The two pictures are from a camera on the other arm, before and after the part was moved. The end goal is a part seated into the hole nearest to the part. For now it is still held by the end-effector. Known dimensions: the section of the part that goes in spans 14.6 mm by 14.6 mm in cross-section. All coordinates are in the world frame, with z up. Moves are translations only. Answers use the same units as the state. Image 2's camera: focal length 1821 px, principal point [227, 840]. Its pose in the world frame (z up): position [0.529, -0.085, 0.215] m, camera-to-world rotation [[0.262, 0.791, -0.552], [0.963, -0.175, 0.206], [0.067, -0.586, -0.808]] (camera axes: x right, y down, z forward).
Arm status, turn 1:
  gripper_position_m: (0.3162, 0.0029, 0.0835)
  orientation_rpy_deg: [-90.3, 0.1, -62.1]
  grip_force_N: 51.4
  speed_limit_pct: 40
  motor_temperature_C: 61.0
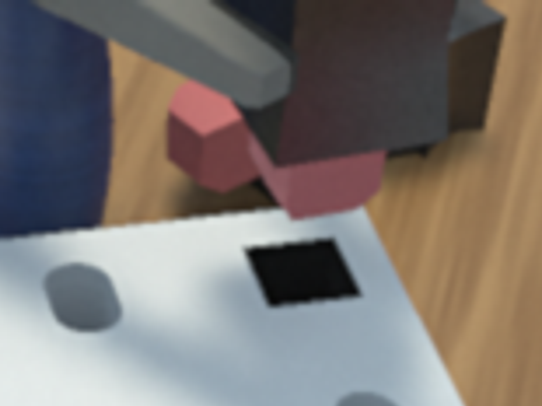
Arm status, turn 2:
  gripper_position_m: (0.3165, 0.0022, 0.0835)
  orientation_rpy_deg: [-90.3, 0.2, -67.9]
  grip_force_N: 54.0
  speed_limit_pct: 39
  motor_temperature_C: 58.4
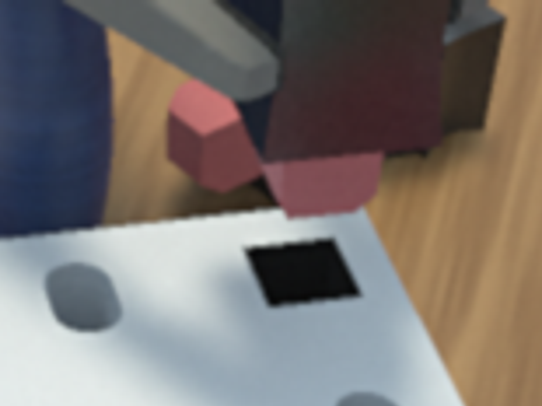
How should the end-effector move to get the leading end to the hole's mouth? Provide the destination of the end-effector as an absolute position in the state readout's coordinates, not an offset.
(0.3166, 0.0022, 0.0701)
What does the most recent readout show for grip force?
54.0 N
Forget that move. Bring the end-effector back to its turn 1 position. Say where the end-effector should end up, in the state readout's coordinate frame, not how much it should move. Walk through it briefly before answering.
Now at (0.3165, 0.0022, 0.0835)
Move by (-0.0003, 0.0007, 0.0000)
x: 0.3165 - 0.0003 = 0.3162
y: 0.0022 + 0.0007 = 0.0029
z: 0.0835 + 0.0000 = 0.0835
Answer: (0.3162, 0.0029, 0.0835)
